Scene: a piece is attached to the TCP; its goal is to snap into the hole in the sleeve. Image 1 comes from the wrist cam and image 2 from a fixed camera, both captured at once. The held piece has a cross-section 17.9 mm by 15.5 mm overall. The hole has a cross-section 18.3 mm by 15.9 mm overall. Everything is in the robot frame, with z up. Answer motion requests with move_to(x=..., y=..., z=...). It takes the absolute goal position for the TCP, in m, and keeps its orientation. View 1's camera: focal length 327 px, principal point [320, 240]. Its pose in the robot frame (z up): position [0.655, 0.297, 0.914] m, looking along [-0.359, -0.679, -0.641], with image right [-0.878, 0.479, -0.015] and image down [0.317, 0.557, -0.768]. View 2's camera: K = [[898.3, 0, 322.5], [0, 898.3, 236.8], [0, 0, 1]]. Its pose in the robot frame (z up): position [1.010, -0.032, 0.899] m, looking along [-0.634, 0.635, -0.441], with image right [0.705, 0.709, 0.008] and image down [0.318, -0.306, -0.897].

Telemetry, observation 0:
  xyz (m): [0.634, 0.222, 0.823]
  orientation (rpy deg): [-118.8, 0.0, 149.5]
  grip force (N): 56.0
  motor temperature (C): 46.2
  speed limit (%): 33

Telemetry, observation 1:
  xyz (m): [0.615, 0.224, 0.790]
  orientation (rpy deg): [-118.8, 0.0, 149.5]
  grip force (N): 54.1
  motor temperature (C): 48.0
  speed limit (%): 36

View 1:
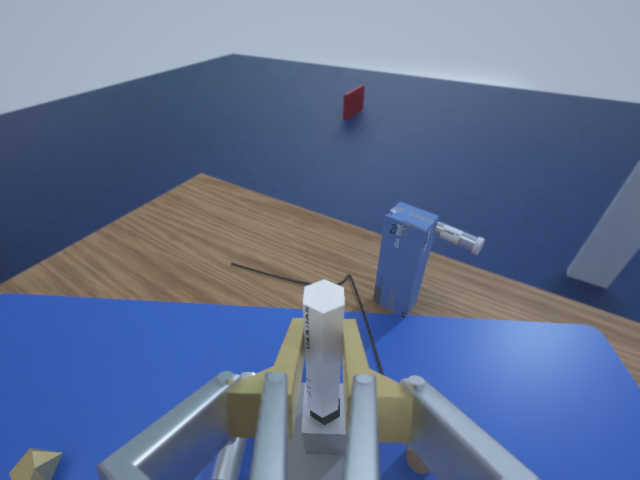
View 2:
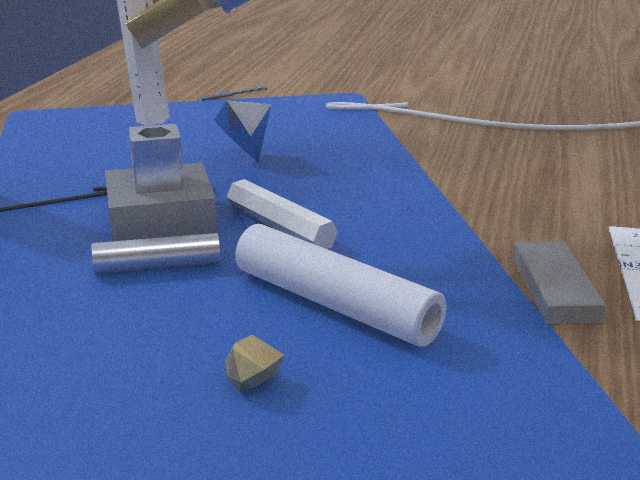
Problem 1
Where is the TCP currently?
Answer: [0.615, 0.224, 0.790]
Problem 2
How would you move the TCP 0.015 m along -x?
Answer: move_to(x=0.600, y=0.224, z=0.790)
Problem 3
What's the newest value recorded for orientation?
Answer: [-118.8, 0.0, 149.5]
